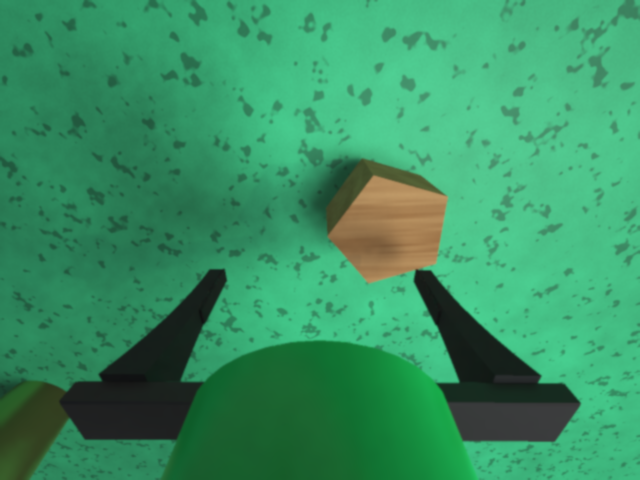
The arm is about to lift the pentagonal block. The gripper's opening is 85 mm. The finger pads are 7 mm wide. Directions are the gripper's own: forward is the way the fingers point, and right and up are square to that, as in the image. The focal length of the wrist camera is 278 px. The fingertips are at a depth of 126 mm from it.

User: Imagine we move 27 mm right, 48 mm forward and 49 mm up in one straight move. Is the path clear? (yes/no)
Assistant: no

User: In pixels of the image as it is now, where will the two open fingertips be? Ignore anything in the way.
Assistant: (291, 146) and (453, 146)
